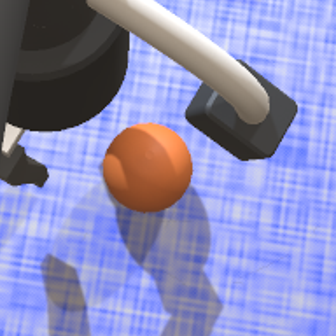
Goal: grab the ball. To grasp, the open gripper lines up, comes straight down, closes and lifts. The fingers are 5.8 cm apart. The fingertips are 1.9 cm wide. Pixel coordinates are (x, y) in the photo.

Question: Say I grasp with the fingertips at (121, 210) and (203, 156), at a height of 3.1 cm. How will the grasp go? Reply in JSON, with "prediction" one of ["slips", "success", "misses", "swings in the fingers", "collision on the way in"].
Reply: {"prediction": "success"}
